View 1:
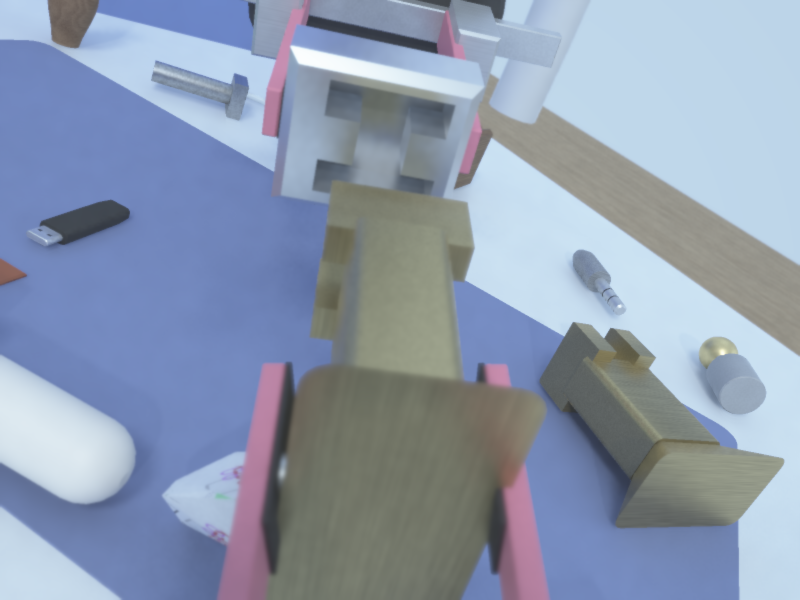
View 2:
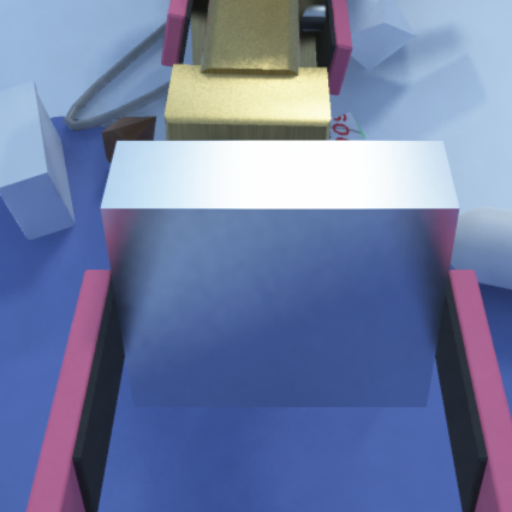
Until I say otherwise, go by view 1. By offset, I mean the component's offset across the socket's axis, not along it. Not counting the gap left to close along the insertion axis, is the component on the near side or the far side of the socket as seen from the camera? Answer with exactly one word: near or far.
far
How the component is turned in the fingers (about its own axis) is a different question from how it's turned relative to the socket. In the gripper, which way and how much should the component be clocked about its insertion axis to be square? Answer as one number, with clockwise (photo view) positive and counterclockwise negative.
-10°
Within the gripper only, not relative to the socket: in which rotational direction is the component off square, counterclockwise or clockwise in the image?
Clockwise
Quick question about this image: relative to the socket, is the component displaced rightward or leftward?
It's displaced rightward.
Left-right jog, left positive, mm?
1.8 mm
